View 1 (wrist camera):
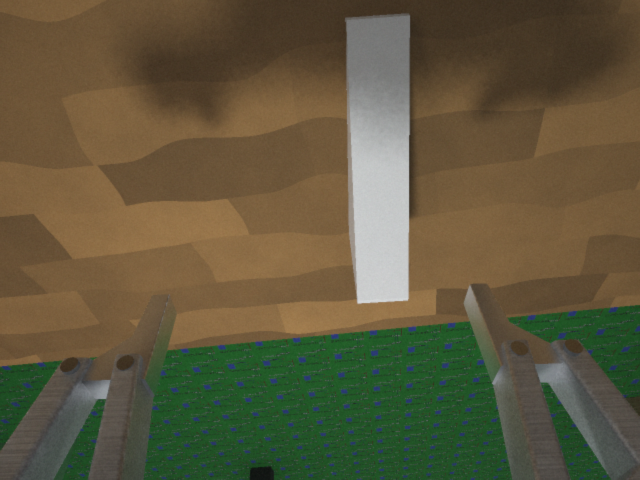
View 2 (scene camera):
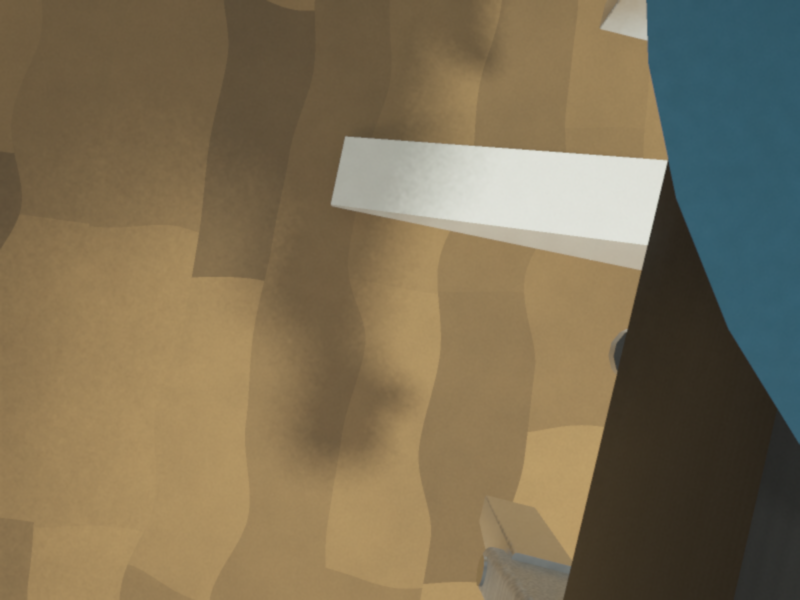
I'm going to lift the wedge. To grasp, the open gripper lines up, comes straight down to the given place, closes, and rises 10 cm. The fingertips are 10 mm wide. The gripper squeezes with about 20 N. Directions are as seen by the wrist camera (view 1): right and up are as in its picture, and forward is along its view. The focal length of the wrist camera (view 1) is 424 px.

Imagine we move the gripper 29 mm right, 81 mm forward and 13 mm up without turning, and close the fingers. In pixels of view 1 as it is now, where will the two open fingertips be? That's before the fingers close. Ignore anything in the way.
[282, 255] and [468, 248]

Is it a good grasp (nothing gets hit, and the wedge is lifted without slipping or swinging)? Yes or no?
Yes

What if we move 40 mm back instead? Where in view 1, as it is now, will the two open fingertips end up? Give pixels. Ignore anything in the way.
[113, 330] and [525, 316]

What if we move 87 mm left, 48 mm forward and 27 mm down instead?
[13, 350] and [233, 342]

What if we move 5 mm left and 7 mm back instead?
[150, 308] and [459, 297]

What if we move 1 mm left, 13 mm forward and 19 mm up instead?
[181, 245] and [450, 236]

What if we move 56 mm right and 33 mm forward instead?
[339, 292] and [575, 283]

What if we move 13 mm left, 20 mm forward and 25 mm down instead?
[157, 363] and [414, 353]

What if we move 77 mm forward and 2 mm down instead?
[225, 286] and [414, 279]
